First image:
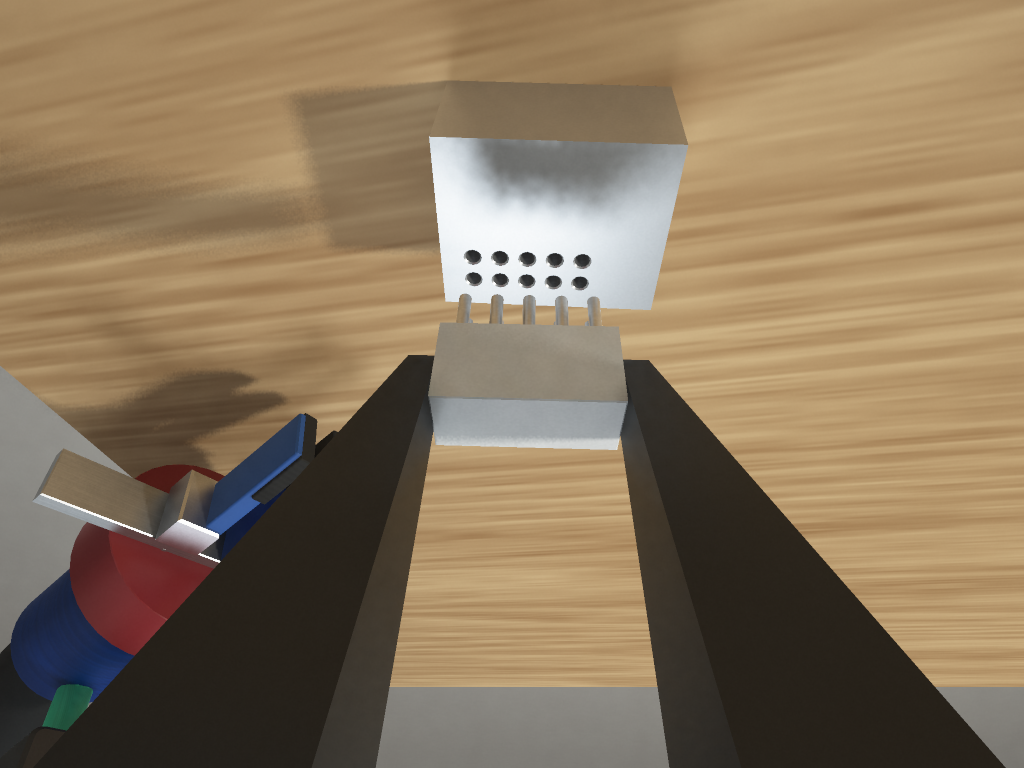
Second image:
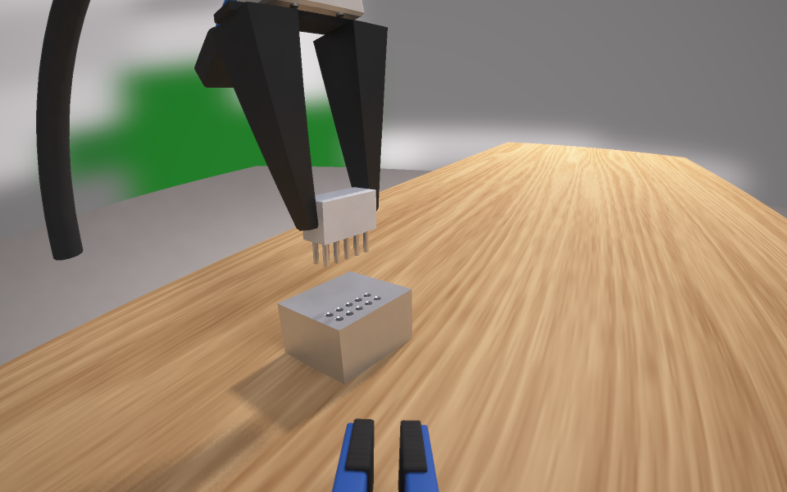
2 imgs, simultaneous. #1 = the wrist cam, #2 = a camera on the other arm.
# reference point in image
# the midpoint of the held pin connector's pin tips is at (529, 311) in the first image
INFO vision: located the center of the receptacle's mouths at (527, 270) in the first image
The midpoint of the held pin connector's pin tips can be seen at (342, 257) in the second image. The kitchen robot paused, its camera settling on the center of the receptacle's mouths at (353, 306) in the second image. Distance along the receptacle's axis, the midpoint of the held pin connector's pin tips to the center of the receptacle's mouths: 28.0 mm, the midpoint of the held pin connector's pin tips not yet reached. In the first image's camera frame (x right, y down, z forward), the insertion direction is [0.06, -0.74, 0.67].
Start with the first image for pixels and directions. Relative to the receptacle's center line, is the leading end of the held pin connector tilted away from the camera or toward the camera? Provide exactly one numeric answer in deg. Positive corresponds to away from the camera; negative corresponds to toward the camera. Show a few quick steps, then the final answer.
If it were straight, the held pin connector would be seen about 41° from end-on
It's seen about 41° from end-on
Its back end leans 41 - 41 = 0°
So: 0
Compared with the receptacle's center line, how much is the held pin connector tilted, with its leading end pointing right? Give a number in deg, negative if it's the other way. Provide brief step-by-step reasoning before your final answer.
Leading end at (529, 311)
30 mm back along its center line: (527, 401)
If it were straight, that would be at (523, 400)
The difference has a component of 3.9 px right
At about 4.51 px/mm, that's 3.9 / 4.51 = 0.9 mm
Its back end leans asin(0.9 / 30) = 2° that way, so its leading end points left
So: -2
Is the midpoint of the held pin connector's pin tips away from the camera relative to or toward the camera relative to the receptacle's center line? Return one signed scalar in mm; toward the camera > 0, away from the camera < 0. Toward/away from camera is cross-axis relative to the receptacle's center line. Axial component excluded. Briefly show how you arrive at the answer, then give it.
The first image: leading end at (529, 311), receptacle at (527, 270)
The second image: leading end at (342, 257), receptacle at (353, 306)
Let g be the gap along the axis, d the offset away from the first image's camera, and s the offset to the right in the first image
s ≈ 1.3 mm
In the first image it looks 10.3 mm out along the axis: 0.6 g + 0.8 d = 10.3
In the second image it looks 28.2 mm out along the axis: 0.9 g - 0.32 d + 0.3 s = 28.2
Solving: g = 28.0 mm, d = -8.1 mm
So: 8.1
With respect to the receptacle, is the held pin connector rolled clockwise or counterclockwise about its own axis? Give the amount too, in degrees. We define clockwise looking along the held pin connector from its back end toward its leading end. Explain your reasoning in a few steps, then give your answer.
Across its leading end, its midline runs from (460, 310) to (597, 313)
Matched to the receptacle, that would run from (460, 310) to (597, 313)
So it's rolled about 0°
So: 0°
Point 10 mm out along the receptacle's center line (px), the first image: (525, 292)
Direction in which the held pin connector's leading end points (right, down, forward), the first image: [0.03, -0.75, 0.67]
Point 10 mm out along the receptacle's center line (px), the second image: (352, 290)
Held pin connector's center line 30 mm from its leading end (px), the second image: (340, 205)
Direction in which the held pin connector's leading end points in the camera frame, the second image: [0.00, 0.95, 0.30]
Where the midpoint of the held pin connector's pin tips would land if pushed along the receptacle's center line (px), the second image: (345, 301)
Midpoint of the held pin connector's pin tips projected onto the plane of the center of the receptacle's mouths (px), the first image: (532, 247)
